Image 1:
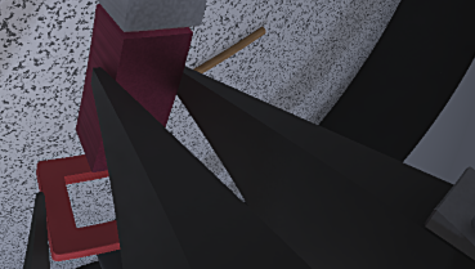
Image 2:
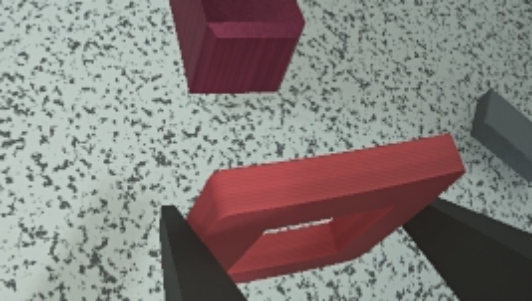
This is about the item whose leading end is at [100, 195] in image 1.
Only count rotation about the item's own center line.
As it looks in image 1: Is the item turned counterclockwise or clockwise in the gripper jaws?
Clockwise

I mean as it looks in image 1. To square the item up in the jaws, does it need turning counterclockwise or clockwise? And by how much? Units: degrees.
2.1° counterclockwise
